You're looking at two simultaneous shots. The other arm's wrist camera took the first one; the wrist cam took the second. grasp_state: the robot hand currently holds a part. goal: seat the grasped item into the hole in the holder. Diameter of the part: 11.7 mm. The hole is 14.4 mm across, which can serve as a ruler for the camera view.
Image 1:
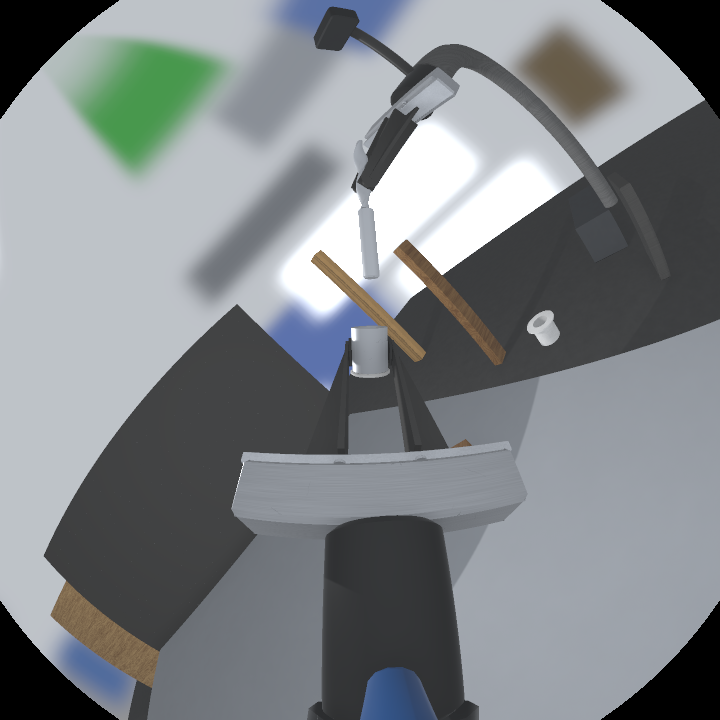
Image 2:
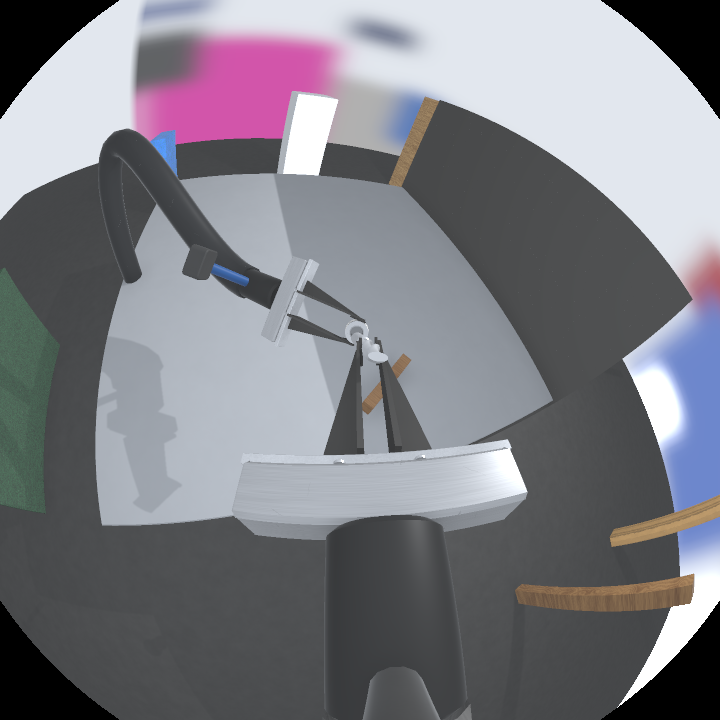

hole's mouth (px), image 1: (369, 327)
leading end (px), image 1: (371, 278)
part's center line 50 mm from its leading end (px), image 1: (366, 213)
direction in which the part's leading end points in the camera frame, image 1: [0.07, 0.99, 0.11]
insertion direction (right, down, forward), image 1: [0.03, 0.98, 0.20]
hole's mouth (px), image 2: (356, 332)
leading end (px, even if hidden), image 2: (356, 338)
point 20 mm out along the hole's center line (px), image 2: (356, 334)
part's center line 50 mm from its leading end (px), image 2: (363, 343)
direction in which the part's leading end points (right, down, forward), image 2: [-0.11, -0.17, 0.98]
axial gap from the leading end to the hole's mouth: 34.7 mm
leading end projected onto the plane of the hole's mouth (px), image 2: (356, 335)
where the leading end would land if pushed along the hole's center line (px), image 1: (372, 326)
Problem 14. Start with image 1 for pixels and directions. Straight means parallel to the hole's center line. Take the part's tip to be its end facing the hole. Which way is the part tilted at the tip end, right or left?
Right
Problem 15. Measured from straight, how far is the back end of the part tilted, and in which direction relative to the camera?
5°, away from the camera
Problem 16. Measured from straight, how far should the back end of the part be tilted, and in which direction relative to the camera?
5°, toward the camera
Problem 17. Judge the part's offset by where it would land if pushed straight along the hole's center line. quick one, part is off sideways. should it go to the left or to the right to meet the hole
to the left
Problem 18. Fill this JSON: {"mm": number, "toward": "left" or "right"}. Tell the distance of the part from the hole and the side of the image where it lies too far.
{"mm": 2.6, "toward": "right"}
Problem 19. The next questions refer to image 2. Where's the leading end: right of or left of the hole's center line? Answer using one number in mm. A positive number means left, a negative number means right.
-0.2
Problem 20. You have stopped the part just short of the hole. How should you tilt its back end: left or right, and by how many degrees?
Left, 6°
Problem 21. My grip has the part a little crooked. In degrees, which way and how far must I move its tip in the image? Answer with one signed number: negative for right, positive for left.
-6°
